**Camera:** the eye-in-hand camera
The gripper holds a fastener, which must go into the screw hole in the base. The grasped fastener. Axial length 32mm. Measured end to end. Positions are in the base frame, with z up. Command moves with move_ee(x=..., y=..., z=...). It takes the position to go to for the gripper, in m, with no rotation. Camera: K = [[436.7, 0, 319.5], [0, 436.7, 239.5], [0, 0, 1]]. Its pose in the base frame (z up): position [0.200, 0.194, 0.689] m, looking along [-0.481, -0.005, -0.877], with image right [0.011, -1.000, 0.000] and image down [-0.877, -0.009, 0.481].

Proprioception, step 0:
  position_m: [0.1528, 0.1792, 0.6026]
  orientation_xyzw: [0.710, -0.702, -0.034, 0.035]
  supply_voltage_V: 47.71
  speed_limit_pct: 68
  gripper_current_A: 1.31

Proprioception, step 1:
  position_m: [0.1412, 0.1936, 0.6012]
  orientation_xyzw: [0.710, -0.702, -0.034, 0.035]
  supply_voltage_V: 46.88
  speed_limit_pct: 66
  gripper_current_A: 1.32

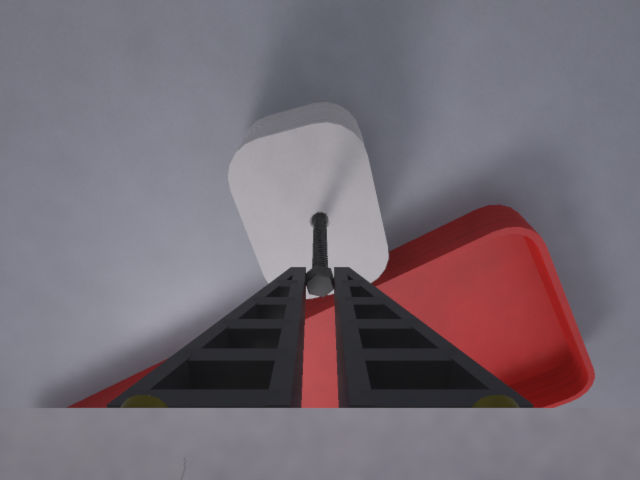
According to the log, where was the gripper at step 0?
[0.1528, 0.1792, 0.6026]
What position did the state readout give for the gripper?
[0.1412, 0.1936, 0.6012]
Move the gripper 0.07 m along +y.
move_ee(x=0.1412, y=0.2636, z=0.6012)
